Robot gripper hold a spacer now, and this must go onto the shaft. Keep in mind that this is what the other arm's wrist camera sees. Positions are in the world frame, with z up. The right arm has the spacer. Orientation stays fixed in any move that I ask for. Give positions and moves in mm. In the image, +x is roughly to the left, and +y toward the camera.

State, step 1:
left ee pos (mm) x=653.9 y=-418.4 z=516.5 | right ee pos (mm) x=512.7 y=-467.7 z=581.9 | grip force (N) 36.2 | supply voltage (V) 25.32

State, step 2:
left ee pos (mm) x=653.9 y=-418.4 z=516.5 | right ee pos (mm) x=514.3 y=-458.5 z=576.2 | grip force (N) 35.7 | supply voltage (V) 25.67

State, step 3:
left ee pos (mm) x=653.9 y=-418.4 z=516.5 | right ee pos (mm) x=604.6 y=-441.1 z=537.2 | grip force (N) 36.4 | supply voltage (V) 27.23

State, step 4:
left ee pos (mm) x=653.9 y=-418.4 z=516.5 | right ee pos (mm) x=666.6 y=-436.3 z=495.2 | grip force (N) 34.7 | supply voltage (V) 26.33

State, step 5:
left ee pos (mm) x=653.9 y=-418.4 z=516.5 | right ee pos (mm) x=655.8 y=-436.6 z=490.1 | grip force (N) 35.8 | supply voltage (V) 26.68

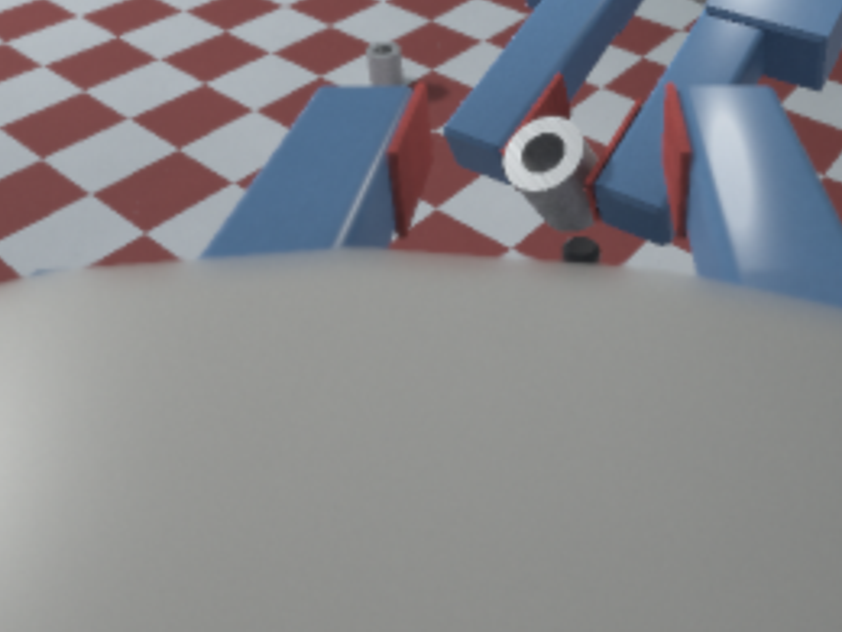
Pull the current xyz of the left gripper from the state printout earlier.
x=653.9 y=-418.4 z=516.5
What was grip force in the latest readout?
35.8 N
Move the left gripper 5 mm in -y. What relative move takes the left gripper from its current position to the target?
x=0.0 y=-5.0 z=0.0
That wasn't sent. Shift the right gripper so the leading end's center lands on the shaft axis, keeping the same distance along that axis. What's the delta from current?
x=-1.2 y=0.7 z=0.0
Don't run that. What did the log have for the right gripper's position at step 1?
x=512.7 y=-467.7 z=581.9
